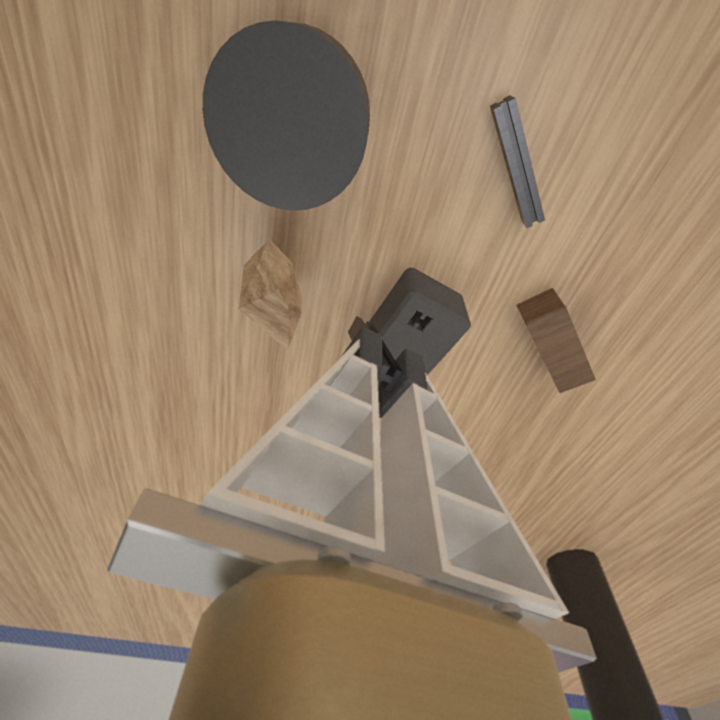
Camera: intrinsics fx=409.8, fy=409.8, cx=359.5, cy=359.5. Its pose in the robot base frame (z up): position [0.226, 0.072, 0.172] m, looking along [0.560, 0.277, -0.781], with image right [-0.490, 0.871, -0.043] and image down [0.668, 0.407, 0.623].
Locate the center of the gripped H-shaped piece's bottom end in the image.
(359, 327)

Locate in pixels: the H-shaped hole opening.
(419, 321)

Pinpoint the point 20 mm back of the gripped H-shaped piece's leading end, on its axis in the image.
(369, 345)

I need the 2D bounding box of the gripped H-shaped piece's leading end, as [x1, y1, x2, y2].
[347, 316, 372, 338]

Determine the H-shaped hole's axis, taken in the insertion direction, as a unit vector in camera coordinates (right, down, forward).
[0.04, -0.62, 0.78]

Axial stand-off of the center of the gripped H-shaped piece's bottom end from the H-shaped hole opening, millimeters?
11.8 mm

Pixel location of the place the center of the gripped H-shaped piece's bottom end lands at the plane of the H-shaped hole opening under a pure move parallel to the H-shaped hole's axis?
(361, 311)

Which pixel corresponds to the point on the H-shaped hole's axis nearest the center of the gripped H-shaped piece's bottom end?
(421, 337)

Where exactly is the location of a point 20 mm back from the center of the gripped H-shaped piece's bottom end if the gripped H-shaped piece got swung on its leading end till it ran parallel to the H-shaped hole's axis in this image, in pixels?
(357, 358)

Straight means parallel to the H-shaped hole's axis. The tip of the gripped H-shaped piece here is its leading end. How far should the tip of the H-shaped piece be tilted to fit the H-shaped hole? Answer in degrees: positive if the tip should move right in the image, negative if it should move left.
+13°

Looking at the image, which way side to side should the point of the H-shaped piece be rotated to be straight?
Right

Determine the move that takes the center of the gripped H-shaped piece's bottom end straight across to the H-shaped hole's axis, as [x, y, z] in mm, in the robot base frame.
[-8.5, 23.9, 0.0]

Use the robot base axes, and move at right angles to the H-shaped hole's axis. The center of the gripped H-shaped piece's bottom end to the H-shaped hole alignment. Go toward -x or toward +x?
-x

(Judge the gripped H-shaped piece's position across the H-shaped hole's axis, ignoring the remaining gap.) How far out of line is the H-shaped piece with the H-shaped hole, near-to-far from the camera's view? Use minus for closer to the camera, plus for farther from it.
-6.0 mm

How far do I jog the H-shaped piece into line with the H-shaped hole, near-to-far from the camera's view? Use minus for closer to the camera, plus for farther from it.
+6.0 mm

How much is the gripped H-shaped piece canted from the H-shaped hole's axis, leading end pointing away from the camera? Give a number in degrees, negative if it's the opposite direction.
14

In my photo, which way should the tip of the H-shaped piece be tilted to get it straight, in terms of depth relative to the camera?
Toward the camera

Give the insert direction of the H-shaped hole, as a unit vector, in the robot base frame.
[0.00, 0.00, -1.00]

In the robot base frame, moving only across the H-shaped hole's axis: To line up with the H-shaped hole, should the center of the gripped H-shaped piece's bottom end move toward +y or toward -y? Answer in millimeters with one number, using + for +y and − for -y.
23.9

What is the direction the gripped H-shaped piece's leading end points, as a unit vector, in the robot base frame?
[0.32, -0.07, -0.94]
